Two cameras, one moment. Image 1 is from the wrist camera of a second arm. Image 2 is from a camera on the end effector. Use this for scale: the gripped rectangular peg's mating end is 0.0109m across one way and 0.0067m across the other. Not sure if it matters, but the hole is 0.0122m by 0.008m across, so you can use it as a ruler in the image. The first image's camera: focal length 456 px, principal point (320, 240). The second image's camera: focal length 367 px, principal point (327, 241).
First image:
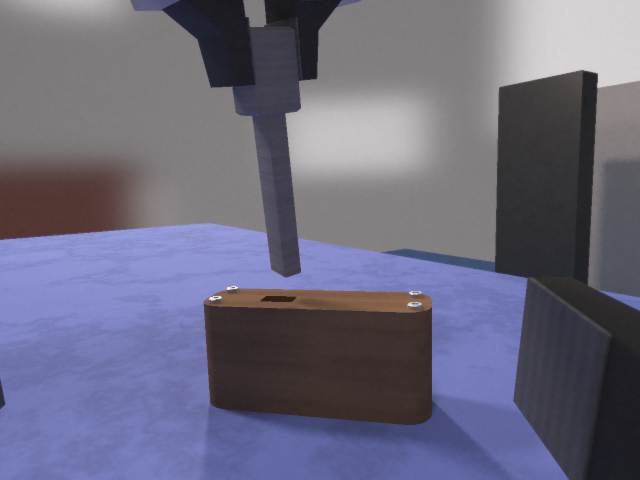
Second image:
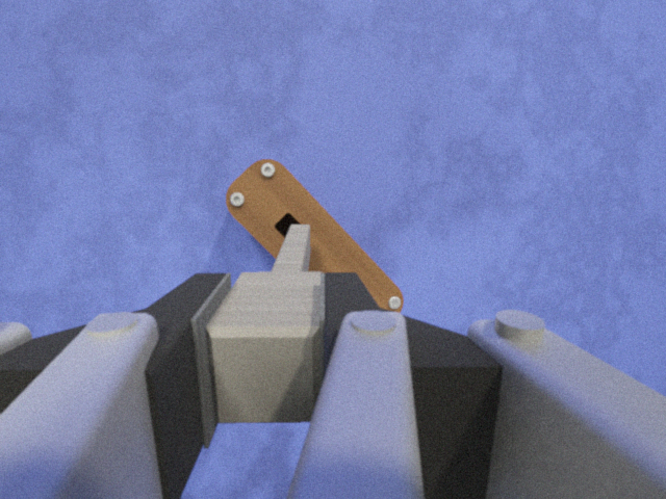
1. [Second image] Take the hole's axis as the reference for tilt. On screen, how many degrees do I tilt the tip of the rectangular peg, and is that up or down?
9°, down
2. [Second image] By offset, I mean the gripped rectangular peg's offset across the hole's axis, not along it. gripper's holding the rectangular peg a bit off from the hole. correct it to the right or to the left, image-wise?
to the left
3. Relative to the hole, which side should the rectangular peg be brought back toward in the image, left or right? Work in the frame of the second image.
Left
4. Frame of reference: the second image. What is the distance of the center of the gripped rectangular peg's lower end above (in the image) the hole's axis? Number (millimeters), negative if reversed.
-2.6
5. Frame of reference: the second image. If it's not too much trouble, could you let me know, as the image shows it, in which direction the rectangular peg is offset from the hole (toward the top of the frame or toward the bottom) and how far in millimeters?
Toward the bottom of the frame, 2.6 mm
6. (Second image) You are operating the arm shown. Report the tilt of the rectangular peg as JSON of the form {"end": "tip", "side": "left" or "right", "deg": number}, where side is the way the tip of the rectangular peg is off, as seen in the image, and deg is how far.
{"end": "tip", "side": "right", "deg": 9}
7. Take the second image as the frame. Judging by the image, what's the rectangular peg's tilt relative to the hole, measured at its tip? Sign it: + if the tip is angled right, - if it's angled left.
9°
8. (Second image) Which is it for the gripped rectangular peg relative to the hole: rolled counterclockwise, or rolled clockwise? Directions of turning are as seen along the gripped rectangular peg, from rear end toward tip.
clockwise
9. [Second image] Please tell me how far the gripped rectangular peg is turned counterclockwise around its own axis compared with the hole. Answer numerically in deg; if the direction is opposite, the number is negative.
-43
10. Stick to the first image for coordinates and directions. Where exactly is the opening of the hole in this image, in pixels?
(278, 298)
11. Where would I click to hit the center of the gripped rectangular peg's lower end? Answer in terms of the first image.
(285, 270)
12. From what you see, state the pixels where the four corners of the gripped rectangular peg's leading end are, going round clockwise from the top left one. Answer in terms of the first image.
(270, 268), (286, 263), (302, 272), (285, 278)
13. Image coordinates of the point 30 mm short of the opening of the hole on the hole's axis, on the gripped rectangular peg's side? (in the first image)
(275, 216)
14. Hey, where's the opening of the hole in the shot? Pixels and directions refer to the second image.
(292, 230)
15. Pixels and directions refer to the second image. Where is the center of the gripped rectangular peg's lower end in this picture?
(300, 240)
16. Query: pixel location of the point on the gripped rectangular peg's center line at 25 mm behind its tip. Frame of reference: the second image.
(294, 261)
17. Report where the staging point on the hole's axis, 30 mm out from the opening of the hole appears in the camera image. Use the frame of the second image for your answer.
(300, 237)
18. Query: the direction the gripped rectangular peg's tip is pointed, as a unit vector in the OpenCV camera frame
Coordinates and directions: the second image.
[-0.01, -0.25, 0.97]
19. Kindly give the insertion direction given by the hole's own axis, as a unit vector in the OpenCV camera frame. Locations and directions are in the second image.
[-0.17, -0.09, 0.98]
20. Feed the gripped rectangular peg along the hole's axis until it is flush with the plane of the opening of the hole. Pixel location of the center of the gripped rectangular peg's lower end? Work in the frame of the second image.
(297, 237)
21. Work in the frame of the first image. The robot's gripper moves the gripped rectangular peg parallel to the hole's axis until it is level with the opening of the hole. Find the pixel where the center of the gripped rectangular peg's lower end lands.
(287, 299)
